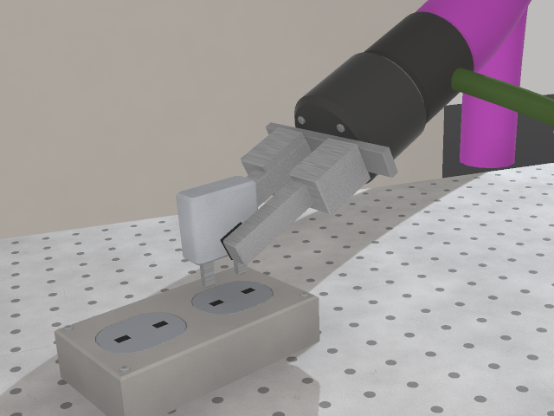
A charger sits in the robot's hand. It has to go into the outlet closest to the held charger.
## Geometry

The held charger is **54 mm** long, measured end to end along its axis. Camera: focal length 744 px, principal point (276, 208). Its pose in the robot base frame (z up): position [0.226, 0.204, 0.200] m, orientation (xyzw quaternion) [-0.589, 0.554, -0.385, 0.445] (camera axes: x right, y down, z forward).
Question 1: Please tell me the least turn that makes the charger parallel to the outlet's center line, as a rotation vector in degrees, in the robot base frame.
[1, 1, 0]

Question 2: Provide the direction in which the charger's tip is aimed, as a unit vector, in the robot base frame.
[0.02, -0.03, -1.00]

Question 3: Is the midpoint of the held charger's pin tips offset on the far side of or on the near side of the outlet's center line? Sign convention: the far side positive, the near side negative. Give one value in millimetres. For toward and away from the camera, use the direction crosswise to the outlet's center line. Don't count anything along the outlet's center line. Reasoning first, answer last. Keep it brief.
Tip at (225, 278), outlet at (232, 296)
Gap along the axis ≈ 9.1 mm
Pushed straight in, it lands at (226, 293)
Its miss has a component of 3.4 px to the far side
Scale that way ≈ 0.75 px/mm
Offset = 3.4 / 0.75 = 4.5 mm
Answer: 4.5

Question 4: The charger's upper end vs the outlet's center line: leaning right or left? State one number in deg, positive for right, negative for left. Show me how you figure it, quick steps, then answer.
Tip at (225, 278)
50 mm back along its center line: (216, 192)
If it were straight, that would be at (219, 192)
The difference has a component of 2.7 px left
At about 1.88 px/mm, that's 2.7 / 1.88 = 1.4 mm
Its upper end leans asin(1.4 / 50) = 2° that way, so its tip points right
Answer: -2

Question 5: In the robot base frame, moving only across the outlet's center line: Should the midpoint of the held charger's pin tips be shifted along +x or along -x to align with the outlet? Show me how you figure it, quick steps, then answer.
Move right ≈ 3.4 mm, along [0.18, -0.98, 0.00]
Move to the far side ≈ -4.5 mm, along [0.98, 0.18, 0.00]
x: 3.4 × 0.18 + -4.5 × 0.98 = -3.8 mm
Answer: -x

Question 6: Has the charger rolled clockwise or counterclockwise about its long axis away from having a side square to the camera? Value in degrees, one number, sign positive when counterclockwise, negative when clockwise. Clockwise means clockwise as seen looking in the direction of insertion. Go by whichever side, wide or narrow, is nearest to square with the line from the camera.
33

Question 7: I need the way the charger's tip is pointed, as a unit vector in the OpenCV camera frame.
[0.07, 0.94, 0.33]

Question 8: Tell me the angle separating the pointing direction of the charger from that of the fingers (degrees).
66°

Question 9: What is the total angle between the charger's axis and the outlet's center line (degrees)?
2°
